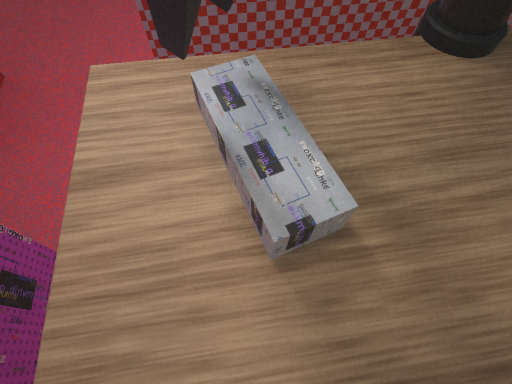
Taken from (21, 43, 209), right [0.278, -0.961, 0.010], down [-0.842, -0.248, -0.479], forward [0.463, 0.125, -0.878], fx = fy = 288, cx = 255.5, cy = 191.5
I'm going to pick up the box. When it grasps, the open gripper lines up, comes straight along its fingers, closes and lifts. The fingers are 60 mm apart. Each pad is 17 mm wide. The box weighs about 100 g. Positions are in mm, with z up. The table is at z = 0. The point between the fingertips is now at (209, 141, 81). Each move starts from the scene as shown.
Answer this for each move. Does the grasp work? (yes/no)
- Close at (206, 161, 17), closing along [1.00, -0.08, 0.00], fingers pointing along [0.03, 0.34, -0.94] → no
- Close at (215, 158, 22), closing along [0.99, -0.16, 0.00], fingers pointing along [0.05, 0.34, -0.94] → no
